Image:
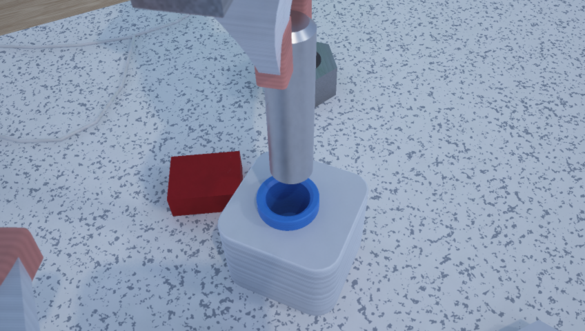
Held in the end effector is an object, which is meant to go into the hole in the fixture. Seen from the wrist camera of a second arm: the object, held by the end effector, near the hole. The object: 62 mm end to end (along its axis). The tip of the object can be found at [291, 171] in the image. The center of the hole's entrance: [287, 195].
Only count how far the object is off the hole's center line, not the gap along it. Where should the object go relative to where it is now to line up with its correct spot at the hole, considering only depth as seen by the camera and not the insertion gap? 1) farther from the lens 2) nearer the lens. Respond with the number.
2
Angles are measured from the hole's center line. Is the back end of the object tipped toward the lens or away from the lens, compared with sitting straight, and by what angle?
Away from the lens, 2°
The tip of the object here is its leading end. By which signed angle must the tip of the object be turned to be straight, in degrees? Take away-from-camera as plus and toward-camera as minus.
+2°
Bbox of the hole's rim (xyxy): [265, 178, 310, 214]
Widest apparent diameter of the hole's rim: 45 px
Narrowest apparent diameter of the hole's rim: 36 px
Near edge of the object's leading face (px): [292, 183]
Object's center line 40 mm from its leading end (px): [289, 84]
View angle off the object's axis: 42°
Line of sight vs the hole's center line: 37°
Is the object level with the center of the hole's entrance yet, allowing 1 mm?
No
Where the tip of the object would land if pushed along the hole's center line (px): [292, 191]
